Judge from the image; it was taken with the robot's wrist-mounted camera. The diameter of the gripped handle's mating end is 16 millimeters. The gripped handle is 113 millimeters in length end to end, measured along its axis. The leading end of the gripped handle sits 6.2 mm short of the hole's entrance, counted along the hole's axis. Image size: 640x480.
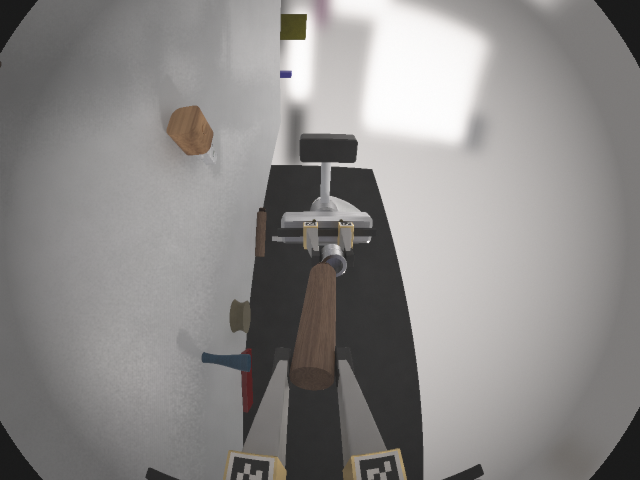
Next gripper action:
Tilt the gripped handle's back end 5° right, pivoting on its tip. Shift the gripped handle 9 mm right and 2 mm to the far side. Then push it straight in.
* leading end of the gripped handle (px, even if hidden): x=323, y=269
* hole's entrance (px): x=333, y=266
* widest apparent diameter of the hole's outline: 19 px
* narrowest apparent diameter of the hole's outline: 16 px
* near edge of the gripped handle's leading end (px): x=322, y=262
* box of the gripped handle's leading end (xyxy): [315, 262, 331, 276]
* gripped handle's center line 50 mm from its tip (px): x=319, y=303
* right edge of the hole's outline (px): x=342, y=264
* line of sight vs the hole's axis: 29°
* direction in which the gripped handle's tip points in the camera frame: [0.08, -0.36, 0.93]
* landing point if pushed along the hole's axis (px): x=323, y=266
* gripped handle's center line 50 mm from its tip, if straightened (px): x=326, y=304
